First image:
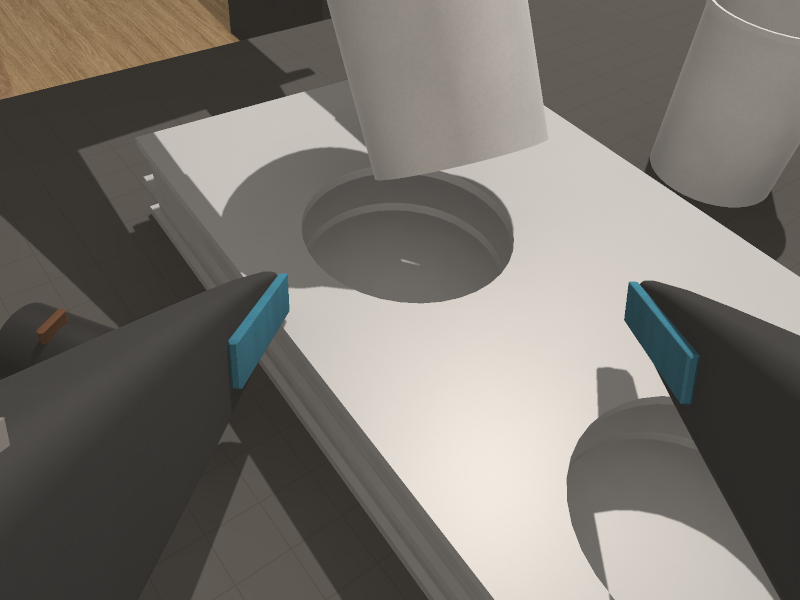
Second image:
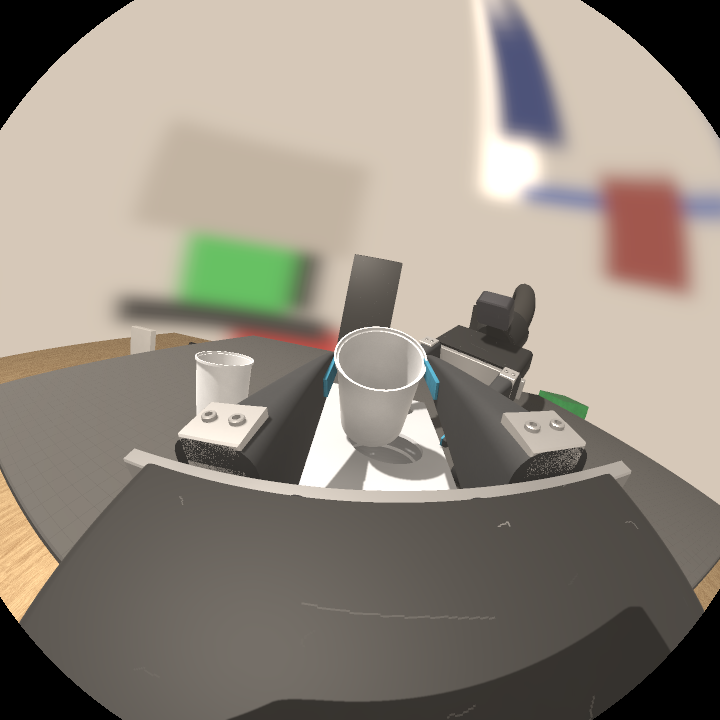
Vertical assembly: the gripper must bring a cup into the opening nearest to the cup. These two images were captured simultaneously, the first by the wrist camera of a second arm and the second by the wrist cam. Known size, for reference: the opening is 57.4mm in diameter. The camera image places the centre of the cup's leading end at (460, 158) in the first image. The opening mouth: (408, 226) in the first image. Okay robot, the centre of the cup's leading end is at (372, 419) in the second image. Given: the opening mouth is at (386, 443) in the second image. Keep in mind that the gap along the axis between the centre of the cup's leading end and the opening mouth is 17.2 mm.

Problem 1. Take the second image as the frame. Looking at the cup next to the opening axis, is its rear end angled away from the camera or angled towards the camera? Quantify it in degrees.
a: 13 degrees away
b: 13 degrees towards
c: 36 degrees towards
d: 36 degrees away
c

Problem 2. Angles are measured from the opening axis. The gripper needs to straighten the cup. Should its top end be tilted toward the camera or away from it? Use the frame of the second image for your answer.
away

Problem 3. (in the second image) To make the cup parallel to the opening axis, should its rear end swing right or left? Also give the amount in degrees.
Right, 1 degree
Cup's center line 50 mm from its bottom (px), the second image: (378, 372)
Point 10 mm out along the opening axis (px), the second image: (389, 432)
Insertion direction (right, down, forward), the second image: [-0.19, 0.97, 0.17]
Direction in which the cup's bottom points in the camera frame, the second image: [-0.04, 0.71, 0.70]
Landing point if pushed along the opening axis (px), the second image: (367, 439)
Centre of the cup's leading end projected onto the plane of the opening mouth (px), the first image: (451, 209)

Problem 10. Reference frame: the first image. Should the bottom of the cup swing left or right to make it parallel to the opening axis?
Left

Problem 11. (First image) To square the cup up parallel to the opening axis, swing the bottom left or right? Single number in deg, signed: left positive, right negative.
21
